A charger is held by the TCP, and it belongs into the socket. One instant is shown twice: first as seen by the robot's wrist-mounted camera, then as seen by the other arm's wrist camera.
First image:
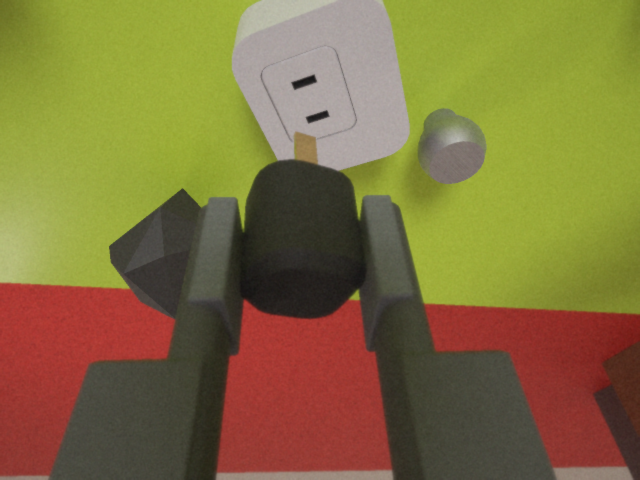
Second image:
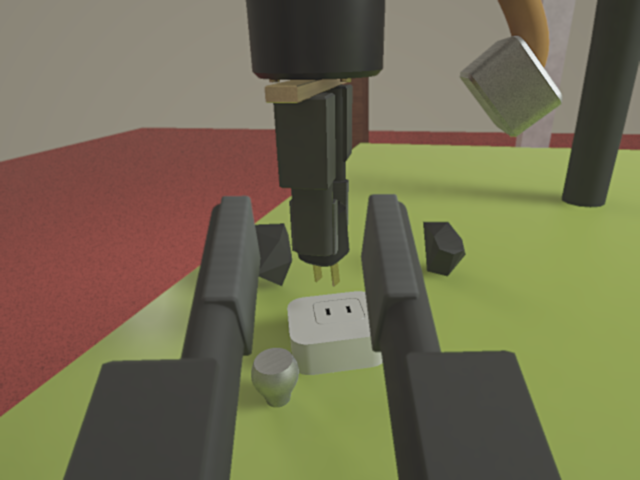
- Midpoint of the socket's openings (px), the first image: (311, 100)
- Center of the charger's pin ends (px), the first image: (297, 151)
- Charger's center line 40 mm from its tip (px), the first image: (301, 261)
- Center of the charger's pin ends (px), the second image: (327, 282)
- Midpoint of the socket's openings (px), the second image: (338, 310)
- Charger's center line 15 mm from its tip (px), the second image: (324, 260)
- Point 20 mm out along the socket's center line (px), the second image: (337, 282)
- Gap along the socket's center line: 17 mm
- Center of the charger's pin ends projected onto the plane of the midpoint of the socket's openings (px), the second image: (328, 305)
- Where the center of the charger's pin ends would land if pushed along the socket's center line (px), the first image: (296, 119)
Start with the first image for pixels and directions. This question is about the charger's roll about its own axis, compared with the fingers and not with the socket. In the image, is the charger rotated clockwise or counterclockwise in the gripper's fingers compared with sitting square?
clockwise
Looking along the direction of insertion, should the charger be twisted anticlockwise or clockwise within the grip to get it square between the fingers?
anticlockwise
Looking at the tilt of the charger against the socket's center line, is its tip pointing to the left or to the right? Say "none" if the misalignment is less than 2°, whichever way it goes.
none
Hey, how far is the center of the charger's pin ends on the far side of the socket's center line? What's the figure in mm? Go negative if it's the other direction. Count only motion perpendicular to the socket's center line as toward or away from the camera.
7
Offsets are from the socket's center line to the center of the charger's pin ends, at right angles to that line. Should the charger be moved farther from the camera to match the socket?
No
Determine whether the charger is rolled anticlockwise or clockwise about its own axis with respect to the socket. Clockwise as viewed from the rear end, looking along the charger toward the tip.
Clockwise
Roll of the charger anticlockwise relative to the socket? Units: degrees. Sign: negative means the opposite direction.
-41.0
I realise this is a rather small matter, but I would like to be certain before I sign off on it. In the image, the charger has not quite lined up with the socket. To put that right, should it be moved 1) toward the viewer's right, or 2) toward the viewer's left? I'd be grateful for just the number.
1
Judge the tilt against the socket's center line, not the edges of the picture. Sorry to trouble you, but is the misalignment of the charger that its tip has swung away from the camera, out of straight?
No
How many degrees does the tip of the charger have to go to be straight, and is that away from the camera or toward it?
3.1°, away from the camera
